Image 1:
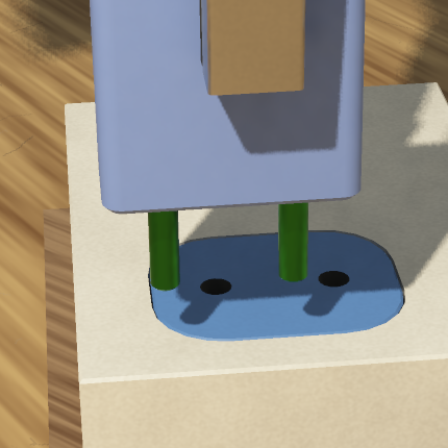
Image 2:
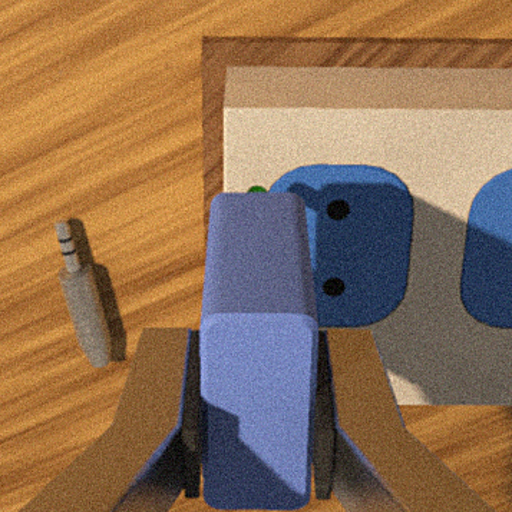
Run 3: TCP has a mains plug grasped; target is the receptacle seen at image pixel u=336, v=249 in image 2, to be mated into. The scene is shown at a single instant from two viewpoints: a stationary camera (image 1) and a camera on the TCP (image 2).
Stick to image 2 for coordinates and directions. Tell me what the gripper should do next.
Shift the mains plug 16.1 mm to the right and 10.7 mm away from the viewer. Then push it straight in.
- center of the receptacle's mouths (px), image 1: x=275, y=282
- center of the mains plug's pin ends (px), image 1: x=229, y=280
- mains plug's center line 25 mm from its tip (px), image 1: x=227, y=129
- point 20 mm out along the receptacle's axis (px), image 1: x=274, y=171
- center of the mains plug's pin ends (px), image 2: x=256, y=236
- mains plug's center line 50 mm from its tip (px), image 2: x=257, y=390
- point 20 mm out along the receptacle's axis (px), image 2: x=343, y=298
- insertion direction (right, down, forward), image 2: [0.01, -0.45, 0.89]
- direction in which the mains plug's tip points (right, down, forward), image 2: [0.01, -0.45, 0.89]
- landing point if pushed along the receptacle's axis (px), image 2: x=256, y=211
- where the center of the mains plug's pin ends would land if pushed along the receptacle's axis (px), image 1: x=230, y=345

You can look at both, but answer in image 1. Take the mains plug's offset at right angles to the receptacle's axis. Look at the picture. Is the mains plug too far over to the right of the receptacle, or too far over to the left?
left

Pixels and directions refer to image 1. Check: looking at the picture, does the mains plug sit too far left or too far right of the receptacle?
Too far left
